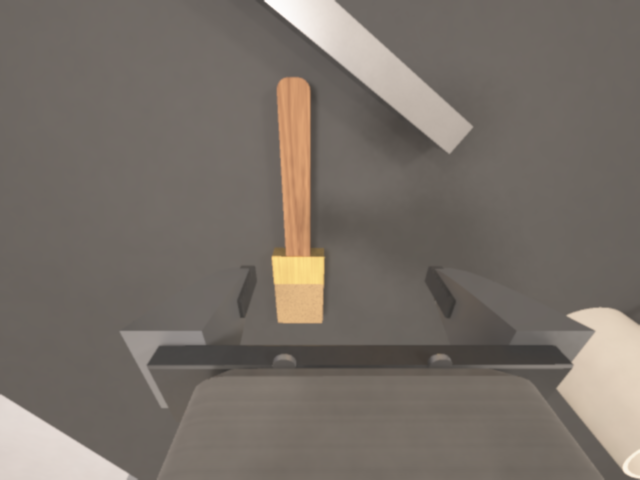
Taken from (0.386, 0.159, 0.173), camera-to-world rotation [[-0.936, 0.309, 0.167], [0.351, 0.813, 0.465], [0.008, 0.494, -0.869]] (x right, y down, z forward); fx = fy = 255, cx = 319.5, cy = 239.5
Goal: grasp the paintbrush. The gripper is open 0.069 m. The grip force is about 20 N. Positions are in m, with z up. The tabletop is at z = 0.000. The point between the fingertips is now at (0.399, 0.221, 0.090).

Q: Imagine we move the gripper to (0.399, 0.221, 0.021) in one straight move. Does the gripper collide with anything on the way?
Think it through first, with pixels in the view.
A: Path of the gripper's tip: (341, 273) to (332, 208)
Height above the table: 0.090 m to 0.021 m
Nothing is in the way.
Answer: No
